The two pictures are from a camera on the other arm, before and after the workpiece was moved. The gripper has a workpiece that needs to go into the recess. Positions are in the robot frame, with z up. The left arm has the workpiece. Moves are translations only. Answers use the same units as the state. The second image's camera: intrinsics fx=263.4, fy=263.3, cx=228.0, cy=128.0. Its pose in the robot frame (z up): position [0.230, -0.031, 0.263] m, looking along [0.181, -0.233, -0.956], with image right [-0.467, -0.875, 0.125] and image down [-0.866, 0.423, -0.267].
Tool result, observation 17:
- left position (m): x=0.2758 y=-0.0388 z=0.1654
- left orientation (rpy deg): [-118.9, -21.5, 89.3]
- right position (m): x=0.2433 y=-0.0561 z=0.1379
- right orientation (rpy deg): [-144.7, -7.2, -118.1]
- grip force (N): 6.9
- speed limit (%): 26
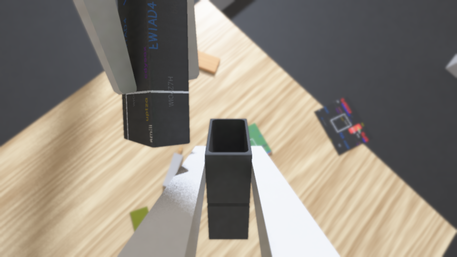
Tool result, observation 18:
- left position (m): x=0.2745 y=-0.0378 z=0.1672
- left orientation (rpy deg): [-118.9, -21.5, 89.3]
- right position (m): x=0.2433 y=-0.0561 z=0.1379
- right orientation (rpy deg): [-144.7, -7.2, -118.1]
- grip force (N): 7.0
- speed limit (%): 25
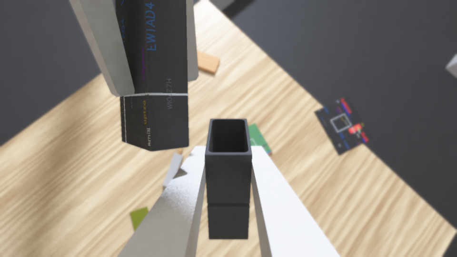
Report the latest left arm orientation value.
[-118.9, -21.5, 89.3]
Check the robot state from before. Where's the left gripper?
x=0.2745 y=-0.0378 z=0.1672
